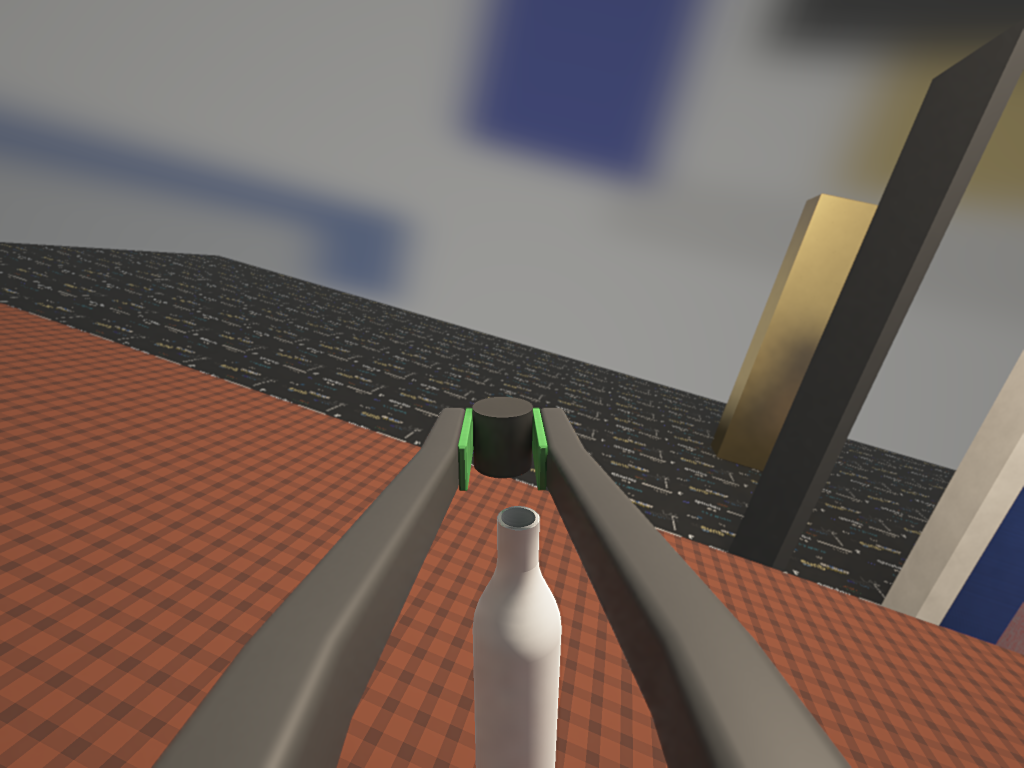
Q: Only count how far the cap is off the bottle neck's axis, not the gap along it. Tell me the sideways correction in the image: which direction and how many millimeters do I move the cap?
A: Right, 5 mm

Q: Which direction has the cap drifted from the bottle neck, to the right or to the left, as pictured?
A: It has drifted to the left.

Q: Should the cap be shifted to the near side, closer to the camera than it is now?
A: Yes

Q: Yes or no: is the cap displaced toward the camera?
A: No

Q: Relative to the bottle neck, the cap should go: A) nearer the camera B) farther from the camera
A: A
